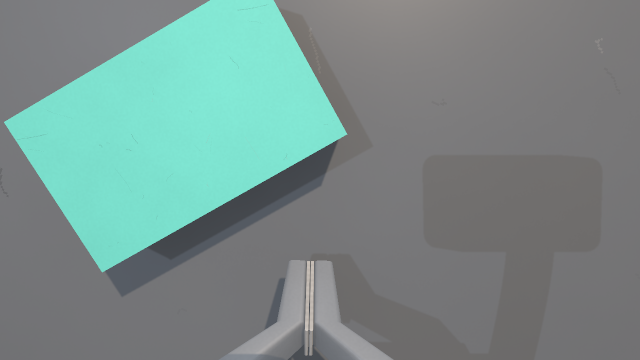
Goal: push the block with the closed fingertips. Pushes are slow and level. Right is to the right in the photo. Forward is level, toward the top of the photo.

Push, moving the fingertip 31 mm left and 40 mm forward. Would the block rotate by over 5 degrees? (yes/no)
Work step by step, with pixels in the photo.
The push goes from (310, 273) to (211, 153).
In the photo, it goes mostly up.
The center of mass is at (192, 128).
The push's line passes through the center of mass.
Pushing up, through the center of mass, slides it with almost no turn.
Answer: no
